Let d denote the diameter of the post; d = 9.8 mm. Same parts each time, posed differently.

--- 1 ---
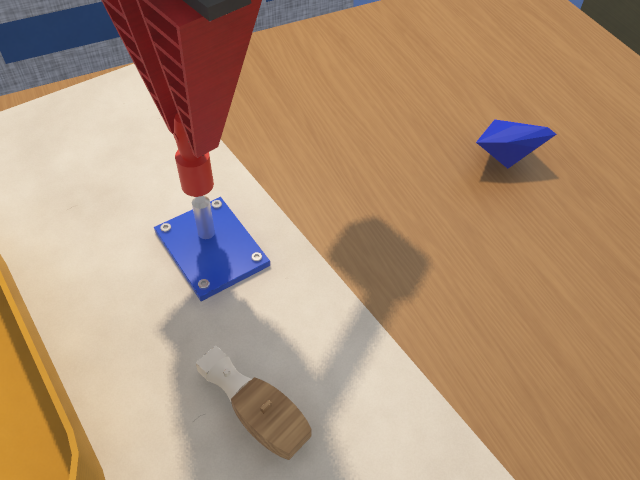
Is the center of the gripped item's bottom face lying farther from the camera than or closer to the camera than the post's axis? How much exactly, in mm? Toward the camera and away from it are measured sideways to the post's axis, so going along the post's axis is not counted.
0 mm

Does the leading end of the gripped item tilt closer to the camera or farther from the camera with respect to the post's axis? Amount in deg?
0°
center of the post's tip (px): (200, 199)
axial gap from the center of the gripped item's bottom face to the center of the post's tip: 11 mm

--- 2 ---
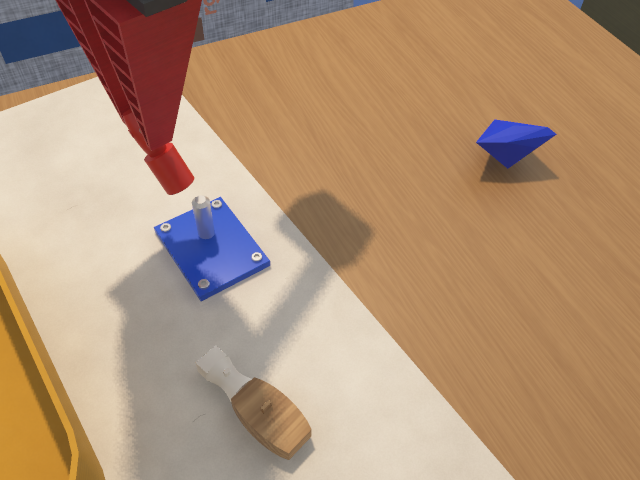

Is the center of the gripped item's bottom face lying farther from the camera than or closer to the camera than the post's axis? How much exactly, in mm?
6 mm farther

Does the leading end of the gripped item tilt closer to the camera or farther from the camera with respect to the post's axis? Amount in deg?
24° closer
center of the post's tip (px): (200, 199)
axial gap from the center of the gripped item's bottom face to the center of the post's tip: 8 mm

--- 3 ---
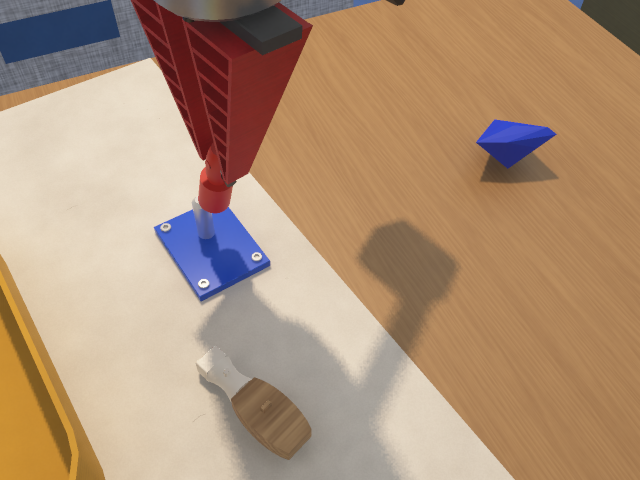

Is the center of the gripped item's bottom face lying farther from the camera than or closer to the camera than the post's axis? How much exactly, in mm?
5 mm closer

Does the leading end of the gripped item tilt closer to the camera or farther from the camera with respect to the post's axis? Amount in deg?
12° farther
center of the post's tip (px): (200, 199)
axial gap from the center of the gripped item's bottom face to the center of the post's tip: 4 mm

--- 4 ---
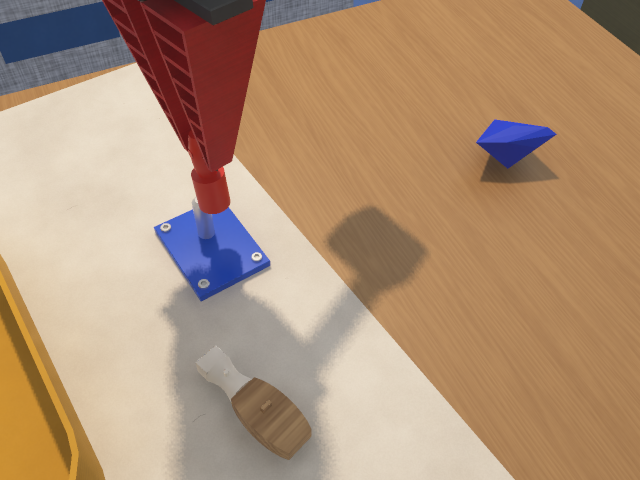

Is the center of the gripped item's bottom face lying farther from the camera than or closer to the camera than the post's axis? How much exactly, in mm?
7 mm closer

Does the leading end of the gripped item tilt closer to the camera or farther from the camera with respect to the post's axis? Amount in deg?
5° closer
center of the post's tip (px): (200, 199)
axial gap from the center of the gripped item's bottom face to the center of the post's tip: 3 mm

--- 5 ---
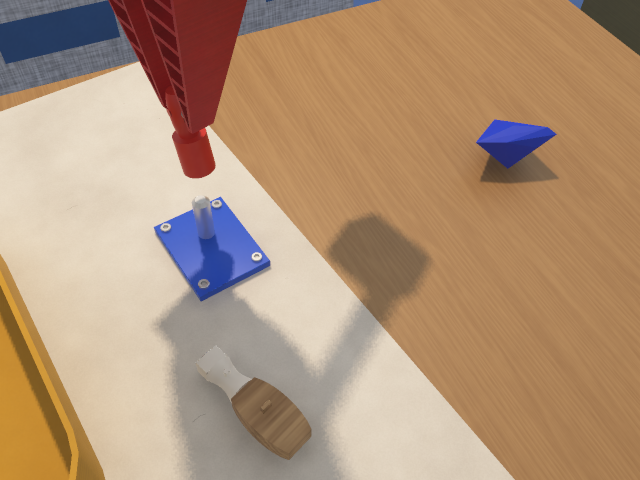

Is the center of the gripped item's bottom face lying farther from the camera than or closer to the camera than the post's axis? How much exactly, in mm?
1 mm farther

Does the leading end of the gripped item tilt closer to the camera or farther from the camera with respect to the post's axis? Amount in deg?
8° closer
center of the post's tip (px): (200, 199)
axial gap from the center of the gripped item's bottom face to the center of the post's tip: 22 mm

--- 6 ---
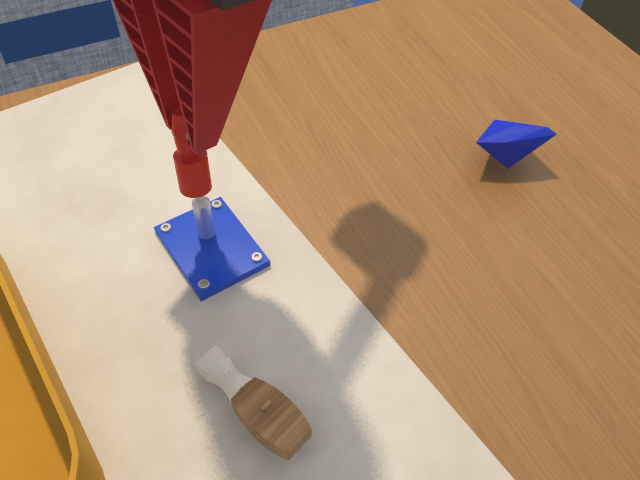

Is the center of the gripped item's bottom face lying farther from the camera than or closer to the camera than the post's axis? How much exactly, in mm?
1 mm closer

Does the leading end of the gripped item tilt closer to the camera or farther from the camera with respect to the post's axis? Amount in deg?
8° closer
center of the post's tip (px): (200, 199)
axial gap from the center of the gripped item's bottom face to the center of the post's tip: 10 mm
